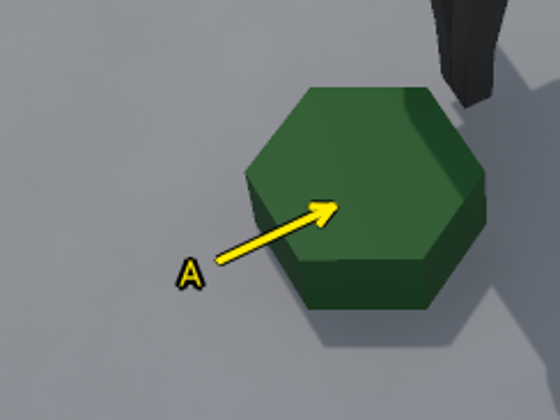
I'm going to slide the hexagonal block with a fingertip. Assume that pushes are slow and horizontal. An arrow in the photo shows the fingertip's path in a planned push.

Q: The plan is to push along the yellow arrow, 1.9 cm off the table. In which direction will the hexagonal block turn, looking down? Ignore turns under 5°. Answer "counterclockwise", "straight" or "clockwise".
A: straight
